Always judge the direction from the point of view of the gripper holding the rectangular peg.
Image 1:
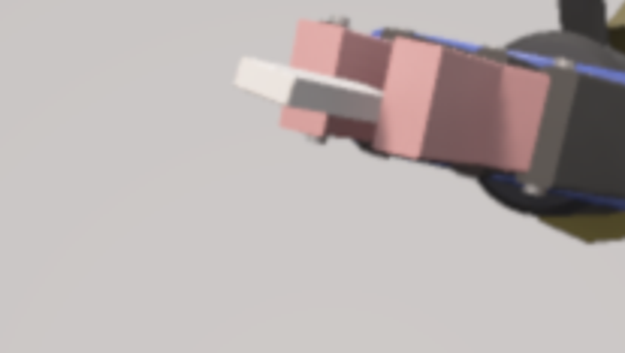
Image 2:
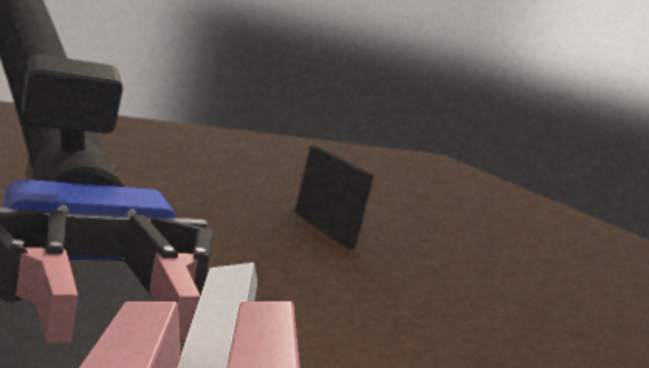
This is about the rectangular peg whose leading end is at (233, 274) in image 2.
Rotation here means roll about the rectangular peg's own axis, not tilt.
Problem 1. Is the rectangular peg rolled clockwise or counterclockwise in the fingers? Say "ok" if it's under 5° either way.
counterclockwise

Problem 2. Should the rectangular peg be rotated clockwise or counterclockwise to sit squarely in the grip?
clockwise
